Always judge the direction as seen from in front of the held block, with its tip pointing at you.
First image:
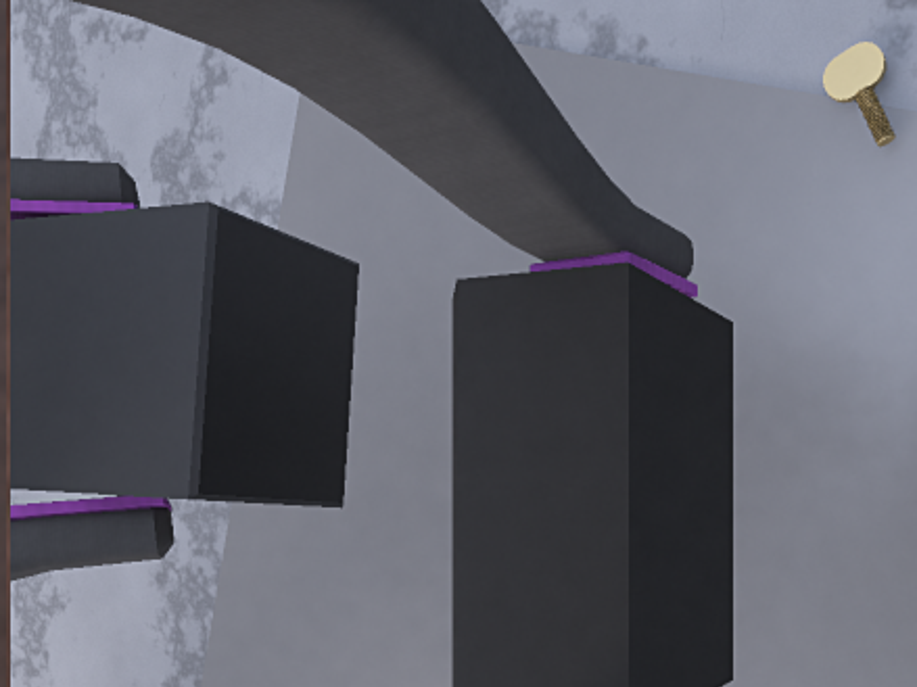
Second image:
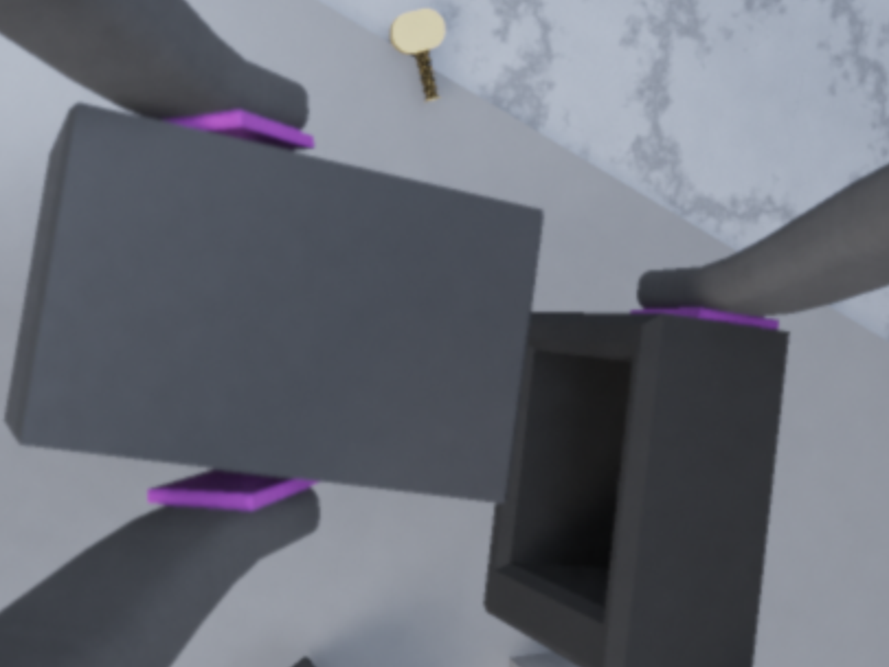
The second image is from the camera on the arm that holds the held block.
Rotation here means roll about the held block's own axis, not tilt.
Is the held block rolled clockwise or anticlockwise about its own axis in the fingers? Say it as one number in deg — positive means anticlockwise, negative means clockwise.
-2
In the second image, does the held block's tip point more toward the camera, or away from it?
away
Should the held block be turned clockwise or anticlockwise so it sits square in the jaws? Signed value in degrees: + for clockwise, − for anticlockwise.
-2
